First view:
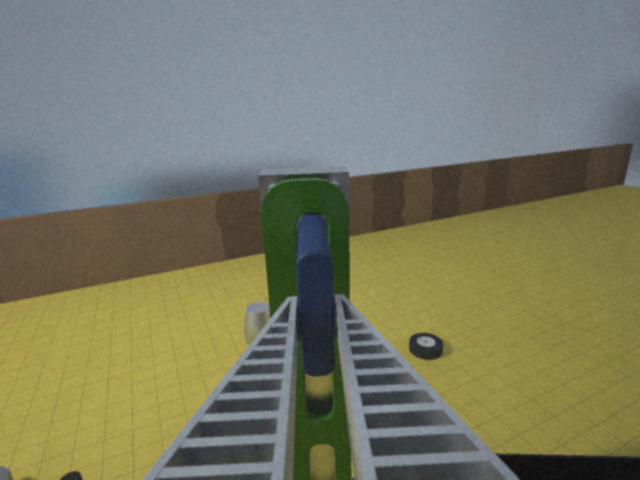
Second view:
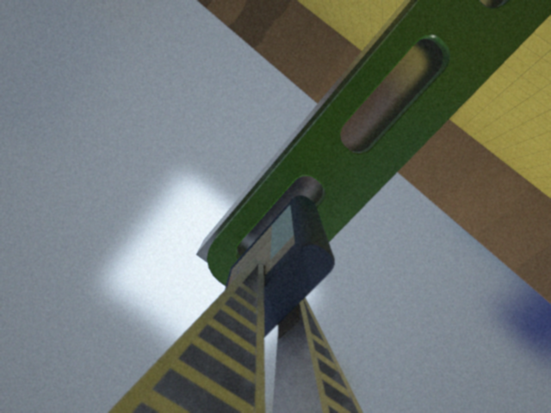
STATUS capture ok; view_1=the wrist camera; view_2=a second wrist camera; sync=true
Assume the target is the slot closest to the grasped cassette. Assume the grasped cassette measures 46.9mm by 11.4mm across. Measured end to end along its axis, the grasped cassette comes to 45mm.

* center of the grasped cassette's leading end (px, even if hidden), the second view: x=271, y=241
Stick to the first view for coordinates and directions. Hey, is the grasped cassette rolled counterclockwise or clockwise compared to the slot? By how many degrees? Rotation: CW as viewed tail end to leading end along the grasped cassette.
0°
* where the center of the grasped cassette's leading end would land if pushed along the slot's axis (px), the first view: x=314, y=256
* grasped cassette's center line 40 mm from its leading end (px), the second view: x=269, y=298
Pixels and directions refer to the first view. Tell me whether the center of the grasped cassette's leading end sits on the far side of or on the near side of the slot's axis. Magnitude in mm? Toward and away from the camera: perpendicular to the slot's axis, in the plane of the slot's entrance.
near side, 4.2 mm
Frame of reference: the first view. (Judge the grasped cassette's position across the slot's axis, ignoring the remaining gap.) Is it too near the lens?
Yes
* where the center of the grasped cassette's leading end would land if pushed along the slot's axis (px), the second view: x=272, y=230
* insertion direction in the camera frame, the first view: [-0.03, -0.33, 0.94]
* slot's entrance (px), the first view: x=313, y=264
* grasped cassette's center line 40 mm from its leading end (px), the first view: x=316, y=311
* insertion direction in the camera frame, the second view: [0.01, -0.31, 0.95]
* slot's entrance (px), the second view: x=278, y=224
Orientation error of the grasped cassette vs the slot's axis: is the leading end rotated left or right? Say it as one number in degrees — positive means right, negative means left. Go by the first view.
0
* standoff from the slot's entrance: 11.9 mm
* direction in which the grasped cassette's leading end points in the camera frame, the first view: [-0.03, -0.33, 0.94]
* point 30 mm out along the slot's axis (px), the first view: x=314, y=293
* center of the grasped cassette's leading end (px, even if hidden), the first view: x=314, y=265
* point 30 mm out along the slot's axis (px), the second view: x=279, y=254
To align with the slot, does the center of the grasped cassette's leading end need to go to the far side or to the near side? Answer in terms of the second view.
near side
